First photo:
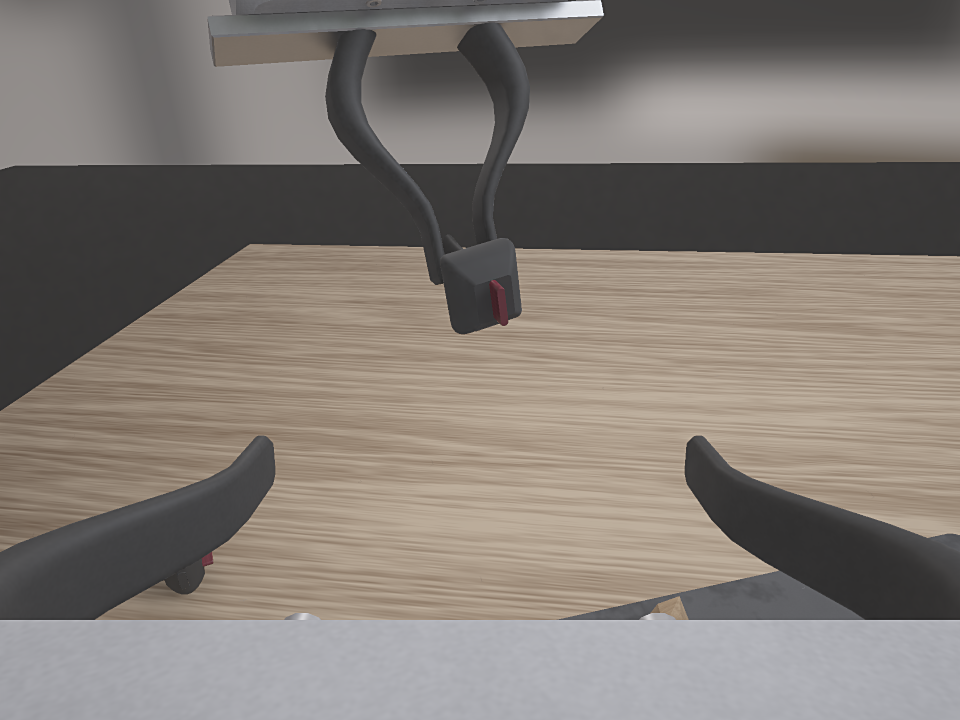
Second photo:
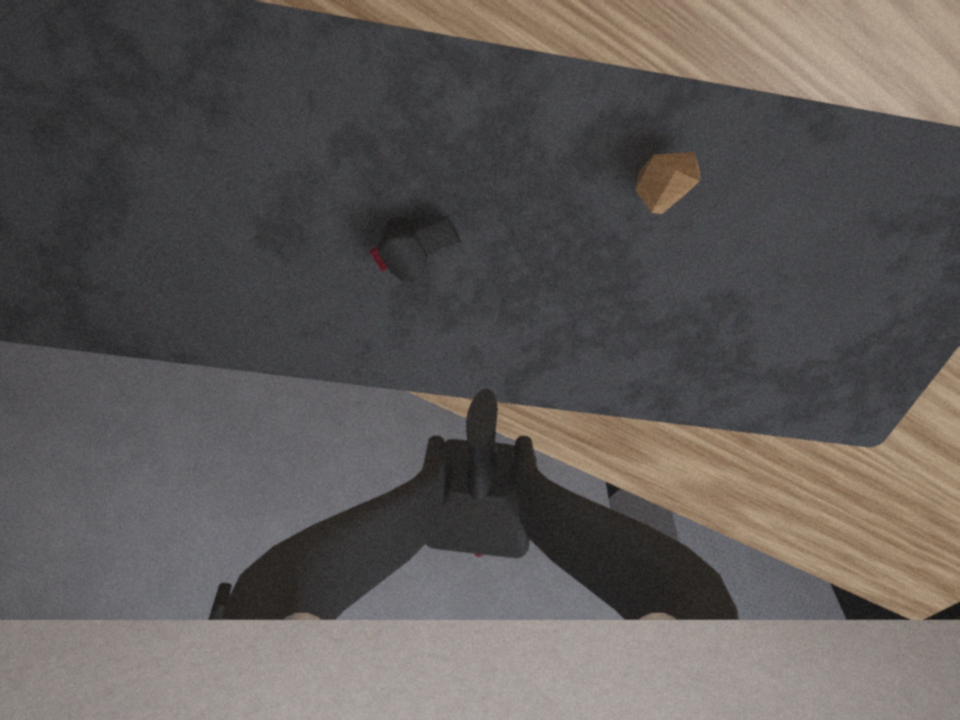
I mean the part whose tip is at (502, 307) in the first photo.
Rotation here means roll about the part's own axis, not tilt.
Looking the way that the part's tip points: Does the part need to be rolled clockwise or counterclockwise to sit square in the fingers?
counterclockwise
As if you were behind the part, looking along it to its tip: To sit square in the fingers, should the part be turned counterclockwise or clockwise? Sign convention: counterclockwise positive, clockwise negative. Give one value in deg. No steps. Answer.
7
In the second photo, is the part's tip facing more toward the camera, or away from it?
away
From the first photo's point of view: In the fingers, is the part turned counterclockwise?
yes
